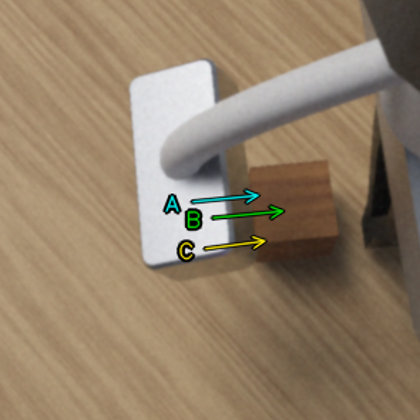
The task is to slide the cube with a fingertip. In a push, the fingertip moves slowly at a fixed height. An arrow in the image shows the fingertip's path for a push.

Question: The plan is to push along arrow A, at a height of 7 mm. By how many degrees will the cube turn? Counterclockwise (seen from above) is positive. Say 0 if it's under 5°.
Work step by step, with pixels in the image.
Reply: The push goes from (192, 201) to (257, 195).
In the image, it goes mostly right.
The center of mass is at (290, 212). Projected to the push's height, it's at (289, 218).
The push's line passes above the center of mass.
Pushing right, above the center of mass, turns it clockwise.
Answer: -6
